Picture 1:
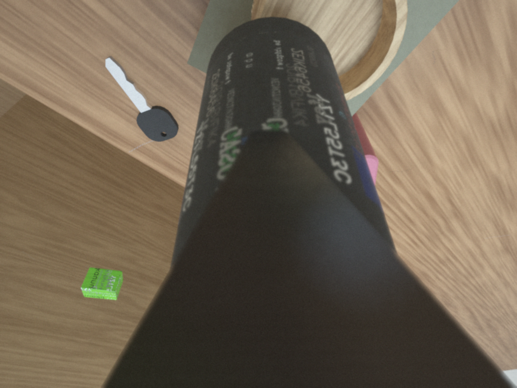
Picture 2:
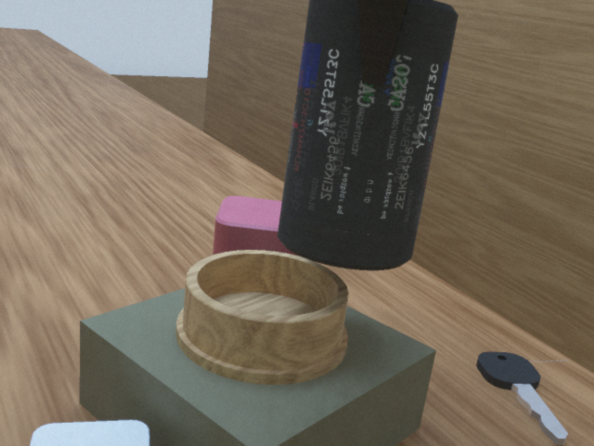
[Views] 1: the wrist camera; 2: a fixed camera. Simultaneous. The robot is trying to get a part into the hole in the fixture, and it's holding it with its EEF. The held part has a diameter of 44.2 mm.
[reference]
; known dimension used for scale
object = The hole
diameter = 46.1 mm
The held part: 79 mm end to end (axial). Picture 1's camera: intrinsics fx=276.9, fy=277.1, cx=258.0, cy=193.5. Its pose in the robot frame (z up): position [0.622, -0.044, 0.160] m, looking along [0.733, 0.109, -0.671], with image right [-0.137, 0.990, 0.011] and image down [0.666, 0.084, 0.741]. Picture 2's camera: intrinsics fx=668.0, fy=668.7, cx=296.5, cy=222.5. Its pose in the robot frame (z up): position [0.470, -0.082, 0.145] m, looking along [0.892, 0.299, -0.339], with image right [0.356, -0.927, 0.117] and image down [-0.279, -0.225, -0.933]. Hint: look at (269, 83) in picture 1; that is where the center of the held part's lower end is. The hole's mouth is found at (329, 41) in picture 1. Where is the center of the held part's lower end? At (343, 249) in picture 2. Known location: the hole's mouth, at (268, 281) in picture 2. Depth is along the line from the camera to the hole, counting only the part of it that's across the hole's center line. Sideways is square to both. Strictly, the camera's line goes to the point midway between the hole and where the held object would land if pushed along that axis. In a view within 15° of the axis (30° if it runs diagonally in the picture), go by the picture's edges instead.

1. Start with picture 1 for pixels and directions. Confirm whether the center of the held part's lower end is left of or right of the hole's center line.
left
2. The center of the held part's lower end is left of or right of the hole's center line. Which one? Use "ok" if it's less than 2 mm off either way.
left
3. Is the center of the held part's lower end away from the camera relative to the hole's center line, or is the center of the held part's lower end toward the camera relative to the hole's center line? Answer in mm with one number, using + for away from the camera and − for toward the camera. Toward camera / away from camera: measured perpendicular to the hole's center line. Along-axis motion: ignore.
+1
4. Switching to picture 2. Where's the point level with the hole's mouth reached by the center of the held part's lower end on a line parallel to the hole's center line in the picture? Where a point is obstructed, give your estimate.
(338, 283)
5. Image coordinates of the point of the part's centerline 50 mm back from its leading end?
(368, 95)
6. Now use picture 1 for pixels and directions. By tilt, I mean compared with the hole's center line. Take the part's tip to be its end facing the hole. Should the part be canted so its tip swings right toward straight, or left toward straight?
Left
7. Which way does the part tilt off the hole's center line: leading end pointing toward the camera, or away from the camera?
toward
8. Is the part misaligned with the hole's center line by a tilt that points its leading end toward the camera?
yes
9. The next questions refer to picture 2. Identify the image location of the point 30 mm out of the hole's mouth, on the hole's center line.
(278, 194)
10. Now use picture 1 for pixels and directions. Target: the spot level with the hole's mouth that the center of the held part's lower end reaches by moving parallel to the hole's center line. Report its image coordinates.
(268, 68)
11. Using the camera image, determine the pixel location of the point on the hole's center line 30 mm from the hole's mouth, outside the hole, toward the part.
(348, 79)
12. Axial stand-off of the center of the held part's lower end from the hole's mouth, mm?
12 mm
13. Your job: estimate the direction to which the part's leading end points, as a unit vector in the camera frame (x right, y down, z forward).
[-0.01, -0.80, 0.60]
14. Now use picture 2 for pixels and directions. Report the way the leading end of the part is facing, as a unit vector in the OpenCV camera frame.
[-0.14, 0.96, 0.25]
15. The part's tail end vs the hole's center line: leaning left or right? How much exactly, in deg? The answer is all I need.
right, 1°
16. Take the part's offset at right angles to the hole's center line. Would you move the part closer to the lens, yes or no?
Yes
